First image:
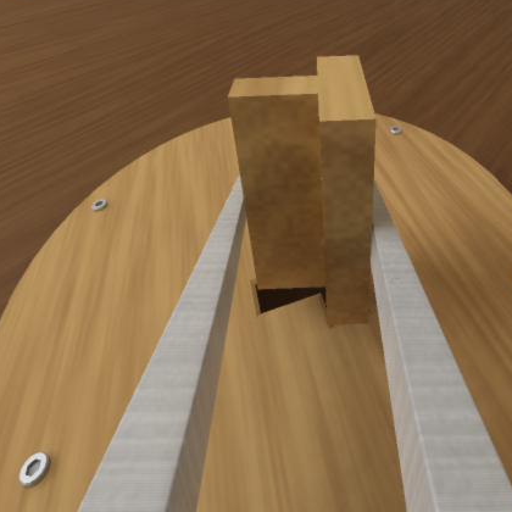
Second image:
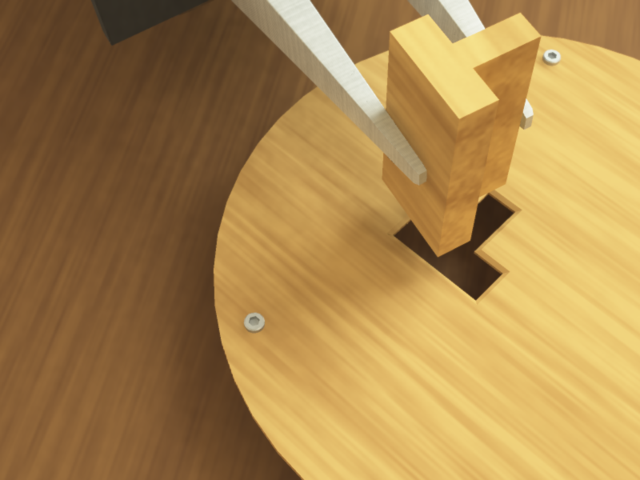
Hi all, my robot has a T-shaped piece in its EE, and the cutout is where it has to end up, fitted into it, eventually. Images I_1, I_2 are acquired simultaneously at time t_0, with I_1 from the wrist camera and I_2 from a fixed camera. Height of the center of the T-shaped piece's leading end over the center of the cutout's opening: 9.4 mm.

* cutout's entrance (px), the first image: x=305, y=280
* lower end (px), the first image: x=310, y=273
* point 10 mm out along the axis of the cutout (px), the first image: x=302, y=252
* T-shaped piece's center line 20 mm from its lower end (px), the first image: x=306, y=206
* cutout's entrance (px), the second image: x=468, y=232
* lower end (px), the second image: x=453, y=195
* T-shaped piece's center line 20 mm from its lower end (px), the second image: x=462, y=140
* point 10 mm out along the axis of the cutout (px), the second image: x=474, y=207
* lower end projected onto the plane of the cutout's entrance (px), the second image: x=449, y=218
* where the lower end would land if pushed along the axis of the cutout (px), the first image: x=313, y=300

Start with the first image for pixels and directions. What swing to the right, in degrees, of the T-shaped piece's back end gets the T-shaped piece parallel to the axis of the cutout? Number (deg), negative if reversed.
-2

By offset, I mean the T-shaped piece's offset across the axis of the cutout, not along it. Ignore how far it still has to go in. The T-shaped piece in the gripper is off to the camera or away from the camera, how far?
To the camera, 5.3 mm.

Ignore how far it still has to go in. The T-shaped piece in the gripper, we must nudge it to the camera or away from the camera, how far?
Away from the camera, 5.3 mm.

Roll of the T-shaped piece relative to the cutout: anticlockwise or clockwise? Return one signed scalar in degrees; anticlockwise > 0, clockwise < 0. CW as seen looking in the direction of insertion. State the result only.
-17

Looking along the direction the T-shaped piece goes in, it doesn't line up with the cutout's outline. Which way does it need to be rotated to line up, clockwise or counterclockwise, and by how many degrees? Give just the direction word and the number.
counterclockwise 17

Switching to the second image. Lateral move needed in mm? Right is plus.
4.9 mm

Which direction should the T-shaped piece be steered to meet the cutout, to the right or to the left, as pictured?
It should be steered to the right.

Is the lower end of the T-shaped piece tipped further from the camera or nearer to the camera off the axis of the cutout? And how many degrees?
2° further

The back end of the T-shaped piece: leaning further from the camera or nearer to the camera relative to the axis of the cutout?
nearer
